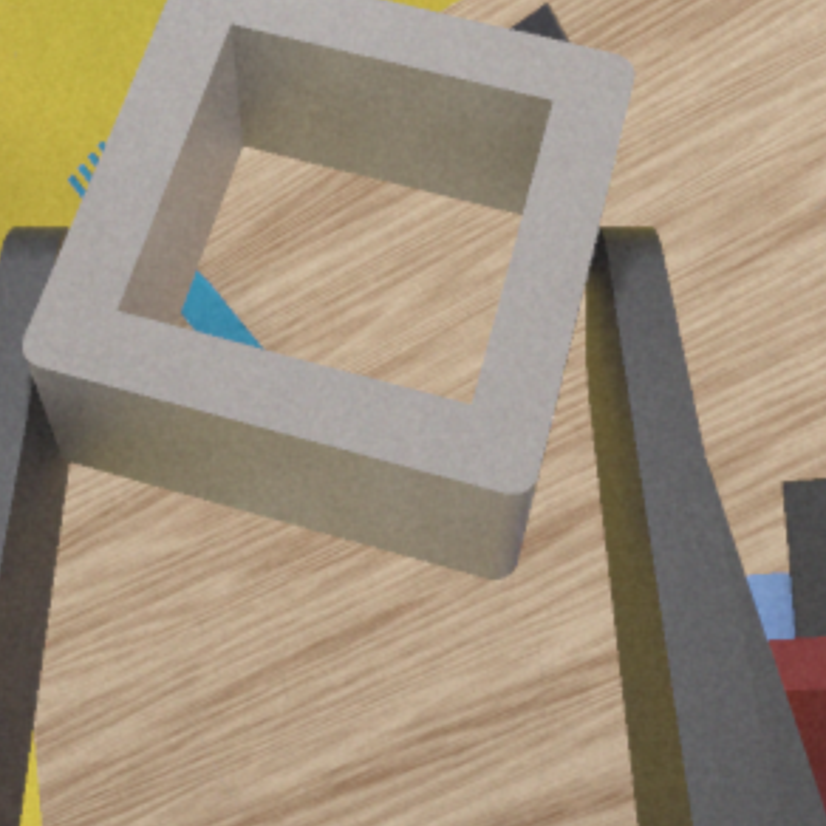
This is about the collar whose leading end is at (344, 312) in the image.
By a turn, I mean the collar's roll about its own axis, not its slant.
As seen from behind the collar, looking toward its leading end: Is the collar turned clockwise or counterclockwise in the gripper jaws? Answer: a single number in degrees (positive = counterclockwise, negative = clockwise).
-16

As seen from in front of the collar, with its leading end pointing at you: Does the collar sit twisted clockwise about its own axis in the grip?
No

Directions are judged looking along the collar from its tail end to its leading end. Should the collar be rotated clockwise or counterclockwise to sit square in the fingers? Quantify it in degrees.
Counterclockwise, 16°

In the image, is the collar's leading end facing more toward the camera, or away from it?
Away

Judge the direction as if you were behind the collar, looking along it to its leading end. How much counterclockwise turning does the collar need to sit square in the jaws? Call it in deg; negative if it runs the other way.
16
